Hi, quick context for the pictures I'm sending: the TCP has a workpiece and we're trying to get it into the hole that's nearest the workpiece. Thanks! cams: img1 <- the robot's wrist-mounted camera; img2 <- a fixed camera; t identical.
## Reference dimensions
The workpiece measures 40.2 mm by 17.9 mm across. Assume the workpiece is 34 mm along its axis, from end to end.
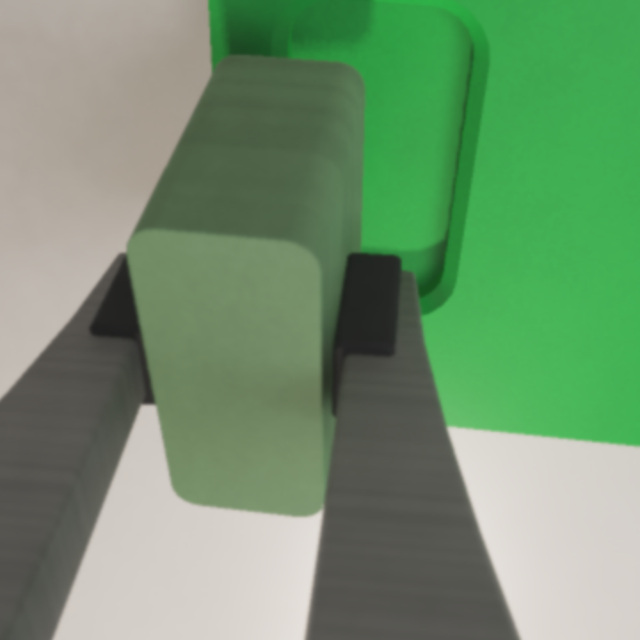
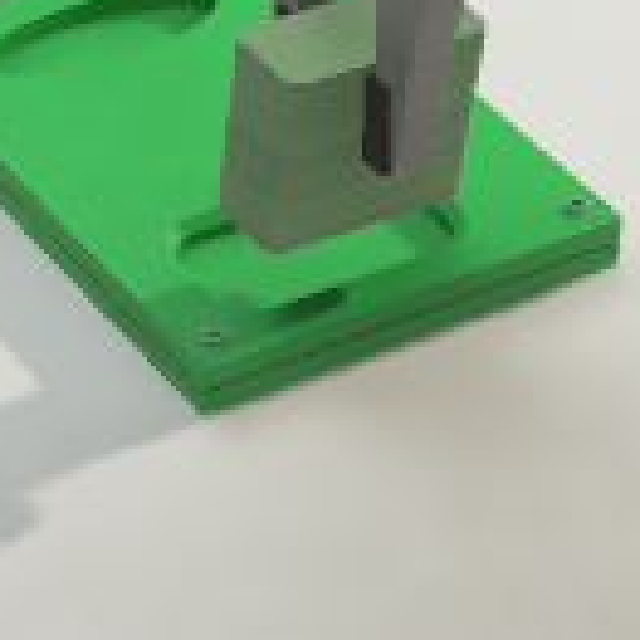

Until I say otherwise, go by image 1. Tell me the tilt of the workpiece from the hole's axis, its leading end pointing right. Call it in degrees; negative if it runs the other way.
+1
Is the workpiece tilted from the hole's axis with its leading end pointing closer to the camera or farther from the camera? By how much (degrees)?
Closer, 4 degrees
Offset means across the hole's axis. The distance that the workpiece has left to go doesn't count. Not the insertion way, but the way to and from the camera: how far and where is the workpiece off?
0.9 mm too close to the camera
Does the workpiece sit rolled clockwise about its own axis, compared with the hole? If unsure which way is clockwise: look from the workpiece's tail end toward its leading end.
No
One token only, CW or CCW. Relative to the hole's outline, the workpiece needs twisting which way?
CW
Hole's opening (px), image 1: (371, 173)
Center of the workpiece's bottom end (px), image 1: (293, 205)
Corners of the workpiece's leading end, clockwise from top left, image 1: (211, 52), (366, 63), (359, 327), (236, 316)
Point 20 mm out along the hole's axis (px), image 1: (358, 253)
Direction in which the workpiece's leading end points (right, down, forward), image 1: [0.14, -0.68, 0.72]
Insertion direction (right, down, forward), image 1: [0.11, -0.64, 0.76]
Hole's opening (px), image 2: (315, 231)
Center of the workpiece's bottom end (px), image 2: (338, 197)
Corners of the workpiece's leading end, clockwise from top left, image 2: (208, 200), (403, 139), (467, 194), (270, 258)
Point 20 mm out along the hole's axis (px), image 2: (321, 136)
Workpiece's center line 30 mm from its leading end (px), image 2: (359, 49)
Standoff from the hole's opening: 13.9 mm
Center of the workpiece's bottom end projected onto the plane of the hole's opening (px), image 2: (334, 263)
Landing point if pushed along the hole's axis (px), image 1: (307, 153)
